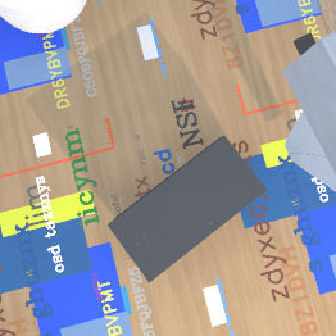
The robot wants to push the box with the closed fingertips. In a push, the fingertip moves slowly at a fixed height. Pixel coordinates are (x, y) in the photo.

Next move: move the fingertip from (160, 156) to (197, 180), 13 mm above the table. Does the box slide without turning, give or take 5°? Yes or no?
No
